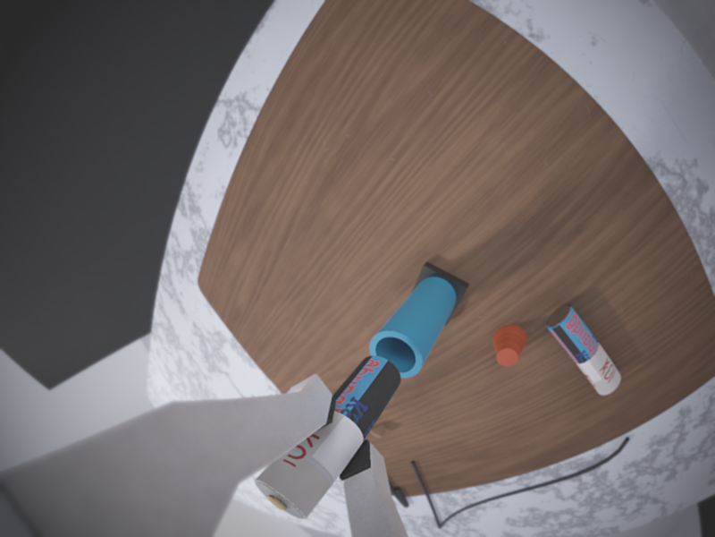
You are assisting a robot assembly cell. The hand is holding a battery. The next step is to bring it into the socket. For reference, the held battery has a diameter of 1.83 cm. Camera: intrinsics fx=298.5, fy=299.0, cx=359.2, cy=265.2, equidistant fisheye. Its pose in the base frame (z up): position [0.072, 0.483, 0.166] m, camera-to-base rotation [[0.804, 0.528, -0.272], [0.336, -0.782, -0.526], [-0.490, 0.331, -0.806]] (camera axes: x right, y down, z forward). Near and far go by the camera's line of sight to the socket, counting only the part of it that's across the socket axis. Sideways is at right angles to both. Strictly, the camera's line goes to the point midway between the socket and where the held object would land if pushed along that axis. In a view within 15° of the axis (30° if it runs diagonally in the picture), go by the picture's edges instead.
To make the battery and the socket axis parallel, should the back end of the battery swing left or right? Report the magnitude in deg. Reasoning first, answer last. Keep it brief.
Tip at [380, 373]
50 mm back along its center line: [308, 466]
If it were straight, that would be at [306, 465]
The difference has a component of 2.3 px right
At about 3.27 px/mm, that's 2.3 / 3.27 = 0.7 mm
Its back end leans asin(0.7 / 50) = 1° that way, so its tip points left
So: 1° left
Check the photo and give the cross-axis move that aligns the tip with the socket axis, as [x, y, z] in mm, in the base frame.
[0.5, 0.0, 0.0]
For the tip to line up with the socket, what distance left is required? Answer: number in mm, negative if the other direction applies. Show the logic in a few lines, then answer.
Tip at [380, 373], socket at [395, 355]
Gap along the axis ≈ 13.7 mm
Pushed straight in, it lands at [394, 354]
Its miss has a component of 1.2 px left
Scale that way ≈ 2.25 px/mm
Offset = 1.2 / 2.25 = 0.5 mm
So: -0.5
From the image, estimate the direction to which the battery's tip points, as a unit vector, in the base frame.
[-0.01, 0.00, -1.00]
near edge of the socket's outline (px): [404, 341]
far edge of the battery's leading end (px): [372, 384]
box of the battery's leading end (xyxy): [360, 355, 401, 390]
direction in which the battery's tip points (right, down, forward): [0.48, -0.34, 0.81]
